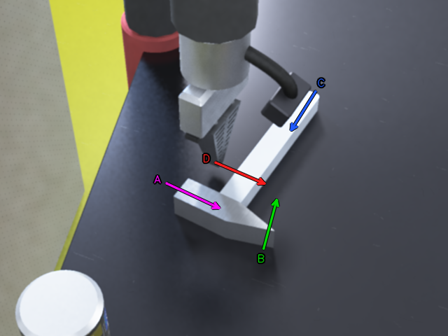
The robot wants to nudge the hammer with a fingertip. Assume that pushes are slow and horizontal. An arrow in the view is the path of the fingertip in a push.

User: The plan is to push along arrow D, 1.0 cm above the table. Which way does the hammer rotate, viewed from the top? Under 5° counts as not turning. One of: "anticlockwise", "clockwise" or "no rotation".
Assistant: clockwise
